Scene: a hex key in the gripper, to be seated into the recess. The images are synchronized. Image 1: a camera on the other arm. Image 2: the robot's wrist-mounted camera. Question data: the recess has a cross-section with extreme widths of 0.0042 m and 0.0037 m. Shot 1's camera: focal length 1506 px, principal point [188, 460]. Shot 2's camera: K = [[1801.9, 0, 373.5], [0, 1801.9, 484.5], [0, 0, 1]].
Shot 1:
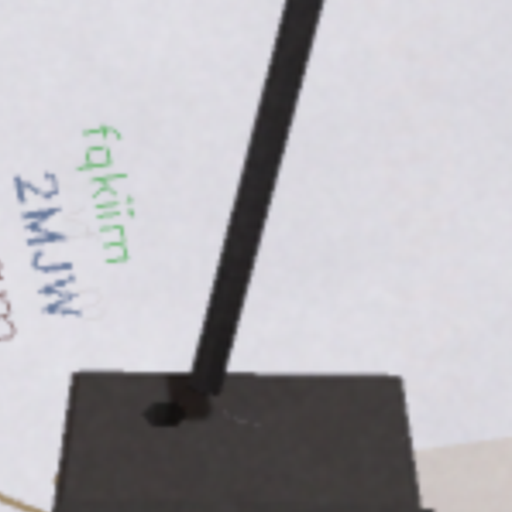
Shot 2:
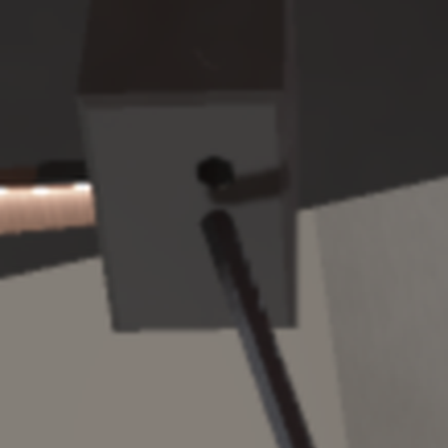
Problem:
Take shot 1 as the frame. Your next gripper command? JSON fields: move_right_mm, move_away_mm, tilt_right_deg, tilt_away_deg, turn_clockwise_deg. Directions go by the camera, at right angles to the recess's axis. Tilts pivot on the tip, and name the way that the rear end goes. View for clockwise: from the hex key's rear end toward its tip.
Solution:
{"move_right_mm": -3.5, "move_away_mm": 0.3, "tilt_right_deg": -13, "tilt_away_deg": -16, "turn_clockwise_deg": 23}
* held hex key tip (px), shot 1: [204, 388]
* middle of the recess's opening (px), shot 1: [164, 413]
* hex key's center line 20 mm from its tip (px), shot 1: [260, 172]
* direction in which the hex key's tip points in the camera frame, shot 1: [-0.23, 0.90, 0.38]
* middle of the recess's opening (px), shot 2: [215, 172]
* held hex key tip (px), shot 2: [215, 218]
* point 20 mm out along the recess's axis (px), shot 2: [208, 301]
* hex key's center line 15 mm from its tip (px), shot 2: [256, 333]
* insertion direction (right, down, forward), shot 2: [-0.03, -0.72, 0.69]
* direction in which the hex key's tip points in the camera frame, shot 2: [-0.31, -0.82, 0.48]
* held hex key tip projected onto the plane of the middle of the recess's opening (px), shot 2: [216, 200]
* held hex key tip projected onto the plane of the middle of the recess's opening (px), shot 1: [203, 415]
